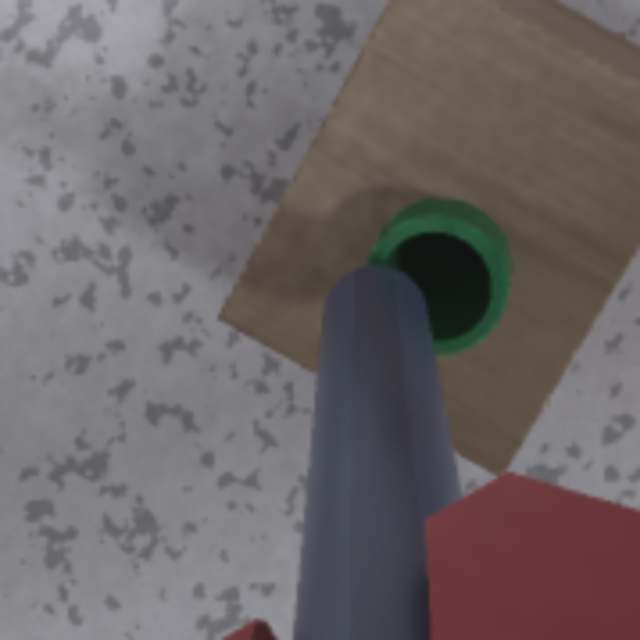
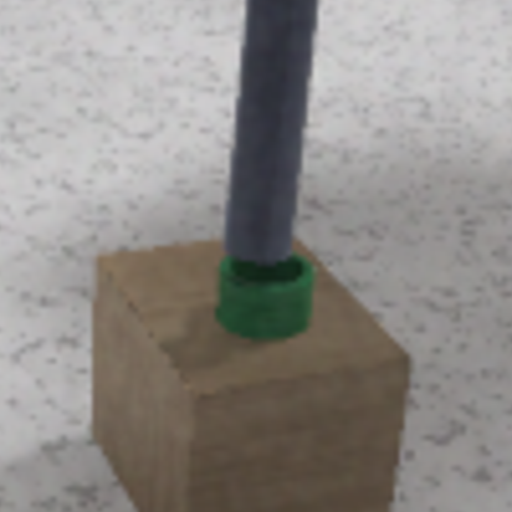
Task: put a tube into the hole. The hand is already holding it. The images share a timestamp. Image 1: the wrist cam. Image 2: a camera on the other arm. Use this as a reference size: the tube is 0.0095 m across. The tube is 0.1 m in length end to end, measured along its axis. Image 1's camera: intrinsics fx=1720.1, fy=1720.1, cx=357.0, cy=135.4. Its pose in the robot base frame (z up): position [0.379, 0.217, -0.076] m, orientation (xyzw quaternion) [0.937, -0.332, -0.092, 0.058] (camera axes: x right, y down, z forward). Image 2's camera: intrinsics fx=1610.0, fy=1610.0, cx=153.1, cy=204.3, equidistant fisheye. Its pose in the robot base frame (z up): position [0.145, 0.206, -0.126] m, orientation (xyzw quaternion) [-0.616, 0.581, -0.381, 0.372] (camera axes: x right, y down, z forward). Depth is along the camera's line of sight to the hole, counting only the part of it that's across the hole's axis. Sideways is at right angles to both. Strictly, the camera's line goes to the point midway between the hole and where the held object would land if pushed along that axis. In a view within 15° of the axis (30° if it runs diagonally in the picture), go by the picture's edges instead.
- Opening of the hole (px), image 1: x=435, y=286
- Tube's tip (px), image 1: x=375, y=316
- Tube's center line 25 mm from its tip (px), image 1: x=378, y=388
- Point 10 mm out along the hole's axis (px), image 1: x=424, y=316
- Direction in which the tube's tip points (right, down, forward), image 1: [0.00, -0.11, 0.99]
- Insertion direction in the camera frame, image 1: [0.13, -0.17, 0.98]
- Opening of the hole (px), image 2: x=267, y=266
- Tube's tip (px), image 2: x=256, y=250
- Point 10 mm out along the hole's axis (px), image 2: x=272, y=201
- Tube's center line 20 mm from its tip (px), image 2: x=271, y=107
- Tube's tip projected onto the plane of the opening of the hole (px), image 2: x=254, y=282
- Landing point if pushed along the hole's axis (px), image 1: x=381, y=302

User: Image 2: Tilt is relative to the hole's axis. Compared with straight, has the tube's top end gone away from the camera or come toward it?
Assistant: Away

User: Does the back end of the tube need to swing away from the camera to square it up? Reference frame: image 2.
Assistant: No

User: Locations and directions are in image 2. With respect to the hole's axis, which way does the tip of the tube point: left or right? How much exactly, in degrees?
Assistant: 2° left

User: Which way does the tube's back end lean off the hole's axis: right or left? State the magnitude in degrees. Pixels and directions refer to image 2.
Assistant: 2° right

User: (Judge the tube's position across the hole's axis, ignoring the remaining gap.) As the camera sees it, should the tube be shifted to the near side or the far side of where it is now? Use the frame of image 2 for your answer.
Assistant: the far side

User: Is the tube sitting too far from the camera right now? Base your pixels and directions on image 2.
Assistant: No
